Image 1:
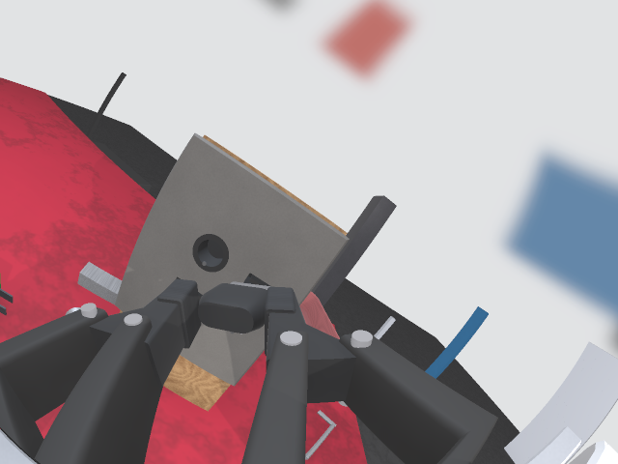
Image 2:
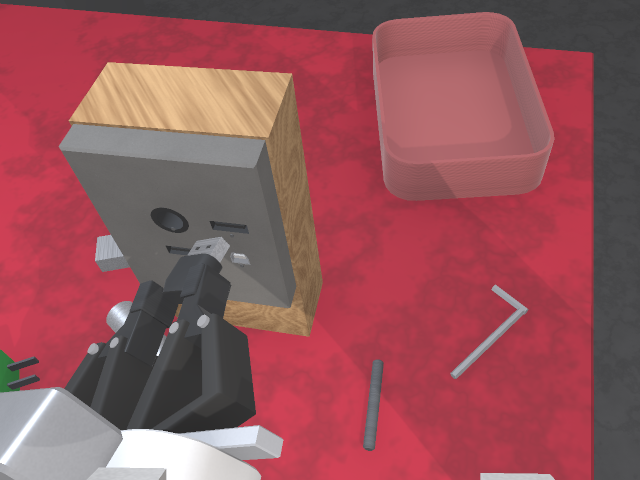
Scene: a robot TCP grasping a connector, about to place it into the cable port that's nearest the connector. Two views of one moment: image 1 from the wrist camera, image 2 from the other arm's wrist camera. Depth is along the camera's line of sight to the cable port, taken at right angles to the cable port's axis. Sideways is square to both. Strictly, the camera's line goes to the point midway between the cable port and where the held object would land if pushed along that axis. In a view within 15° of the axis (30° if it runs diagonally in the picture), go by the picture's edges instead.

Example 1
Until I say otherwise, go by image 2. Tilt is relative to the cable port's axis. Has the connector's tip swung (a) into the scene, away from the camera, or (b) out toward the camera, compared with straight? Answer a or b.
b

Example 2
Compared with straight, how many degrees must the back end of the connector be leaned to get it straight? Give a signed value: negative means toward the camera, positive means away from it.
-3°

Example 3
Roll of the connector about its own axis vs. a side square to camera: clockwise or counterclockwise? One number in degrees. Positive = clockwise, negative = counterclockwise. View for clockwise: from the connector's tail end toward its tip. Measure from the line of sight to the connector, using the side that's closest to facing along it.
29

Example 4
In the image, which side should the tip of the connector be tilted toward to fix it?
Left

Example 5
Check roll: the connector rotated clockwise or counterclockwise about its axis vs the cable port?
counterclockwise

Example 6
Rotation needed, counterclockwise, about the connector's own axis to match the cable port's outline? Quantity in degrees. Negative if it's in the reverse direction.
-31

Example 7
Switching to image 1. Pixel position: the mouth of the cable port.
(262, 288)

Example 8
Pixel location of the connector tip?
(251, 290)

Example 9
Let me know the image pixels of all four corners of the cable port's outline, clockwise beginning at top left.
(250, 272), (282, 293), (274, 303), (242, 283)

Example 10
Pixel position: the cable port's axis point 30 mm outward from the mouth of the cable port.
(253, 320)

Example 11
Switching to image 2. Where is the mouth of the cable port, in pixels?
(229, 227)

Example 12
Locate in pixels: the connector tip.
(213, 243)

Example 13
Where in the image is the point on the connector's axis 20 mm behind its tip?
(191, 278)

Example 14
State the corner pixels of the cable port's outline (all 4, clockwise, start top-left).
(209, 220), (246, 224), (249, 233), (212, 229)

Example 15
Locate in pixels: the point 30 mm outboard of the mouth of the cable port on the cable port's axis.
(208, 281)

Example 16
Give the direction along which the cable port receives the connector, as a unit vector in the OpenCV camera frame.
[0.20, -0.79, 0.58]

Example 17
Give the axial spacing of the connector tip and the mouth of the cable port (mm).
10.1

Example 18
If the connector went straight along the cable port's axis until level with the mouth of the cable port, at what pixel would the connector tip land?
(220, 225)

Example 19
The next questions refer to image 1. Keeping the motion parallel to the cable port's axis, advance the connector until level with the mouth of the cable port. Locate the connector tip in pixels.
(255, 282)

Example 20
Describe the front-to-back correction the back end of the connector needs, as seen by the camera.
Leaning away from the camera
